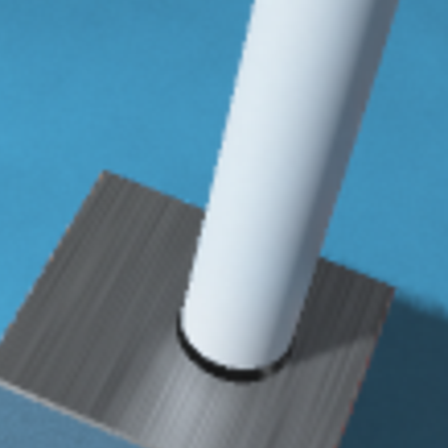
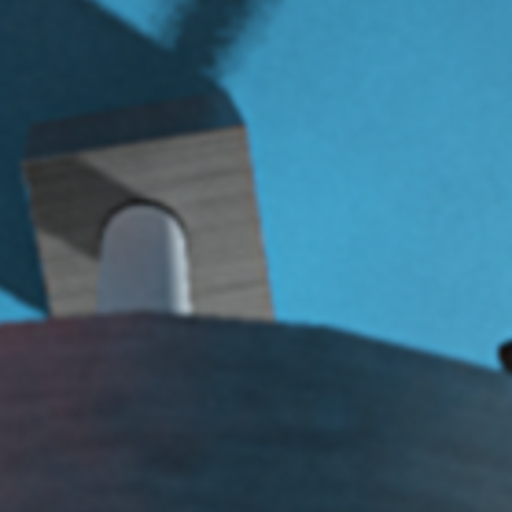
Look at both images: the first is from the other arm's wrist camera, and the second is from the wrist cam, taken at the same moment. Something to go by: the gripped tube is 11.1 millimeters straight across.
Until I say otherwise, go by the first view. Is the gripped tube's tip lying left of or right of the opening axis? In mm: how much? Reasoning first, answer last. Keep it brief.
Tip at [237, 324], opening at [235, 333]
Gap along the axis ≈ 1.4 mm
Pushed straight in, it lands at [234, 332]
Its miss has a component of 0.9 px left
Scale that way ≈ 10.05 px/mm
Offset = 0.9 / 10.05 = 0.1 mm
=> Left, 0.1 mm
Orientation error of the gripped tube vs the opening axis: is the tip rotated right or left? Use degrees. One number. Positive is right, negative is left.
2
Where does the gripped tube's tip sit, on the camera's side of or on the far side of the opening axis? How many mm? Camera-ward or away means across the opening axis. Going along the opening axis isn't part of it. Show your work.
The first view: tip at [237, 324], opening at [235, 333]
The second view: tip at [142, 244], opening at [142, 241]
Let g be the gap along the axis, d the offset away from the first view's camera, and s the offset to the right in the first view
s ≈ -0.1 mm
In the first view it looks 0.9 mm out along the axis: 0.64 g + 0.77 d = 0.9
In the second view it looks -0.1 mm across the axis (right is positive): -0.99 d - 0.13 s = -0.1
Solving: g = 1.3 mm, d = 0.1 mm
=> Far side, 0.1 mm
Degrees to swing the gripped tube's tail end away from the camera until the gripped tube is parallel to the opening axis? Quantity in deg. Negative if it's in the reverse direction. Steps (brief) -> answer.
If it were straight, the gripped tube would be seen about 40° from end-on
It's seen about 42° from end-on
Its tail end leans 42 - 40 = 2° away from the camera, so its tip points towards the camera
=> -2
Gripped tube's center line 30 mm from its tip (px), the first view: [302, 90]
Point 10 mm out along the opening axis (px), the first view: [256, 269]
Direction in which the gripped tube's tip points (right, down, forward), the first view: [-0.11, 0.69, 0.72]
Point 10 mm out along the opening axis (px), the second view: [145, 260]
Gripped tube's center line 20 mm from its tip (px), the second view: [142, 291]
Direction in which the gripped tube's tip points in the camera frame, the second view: [0.00, -0.31, 0.95]
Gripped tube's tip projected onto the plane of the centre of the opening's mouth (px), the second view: [142, 242]
